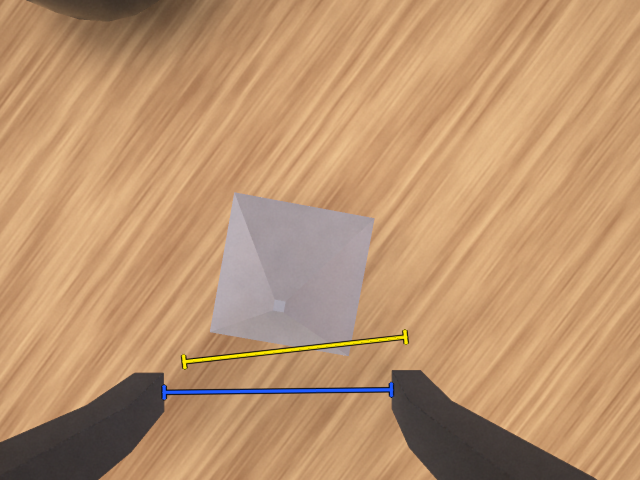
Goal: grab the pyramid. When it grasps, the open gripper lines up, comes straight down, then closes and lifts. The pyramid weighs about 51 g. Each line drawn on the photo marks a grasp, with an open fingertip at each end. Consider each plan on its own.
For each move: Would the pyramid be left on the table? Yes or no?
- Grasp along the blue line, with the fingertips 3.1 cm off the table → Yes
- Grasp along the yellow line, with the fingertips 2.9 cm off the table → Yes
